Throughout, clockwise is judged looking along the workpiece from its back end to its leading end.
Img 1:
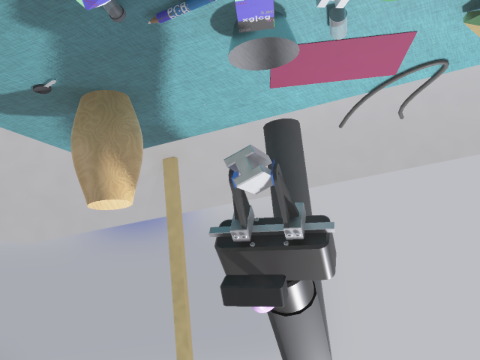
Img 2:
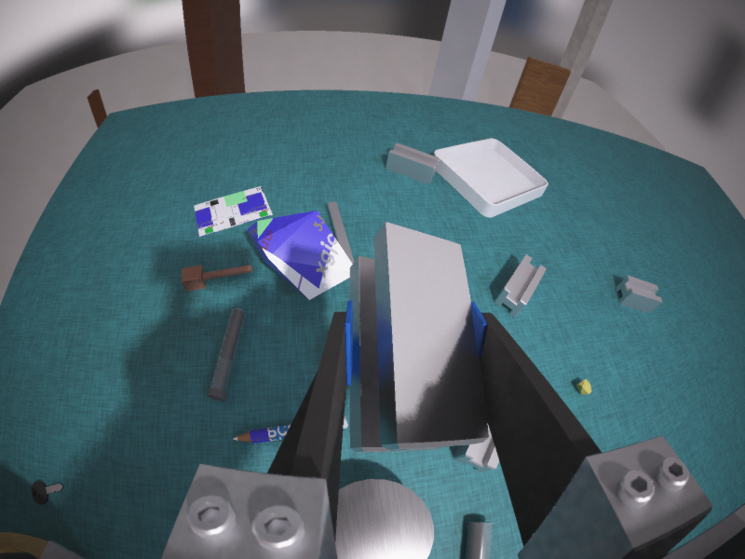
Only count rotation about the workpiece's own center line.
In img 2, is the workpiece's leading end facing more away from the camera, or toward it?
Away
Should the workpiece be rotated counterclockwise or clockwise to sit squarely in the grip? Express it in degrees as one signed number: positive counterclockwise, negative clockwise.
24
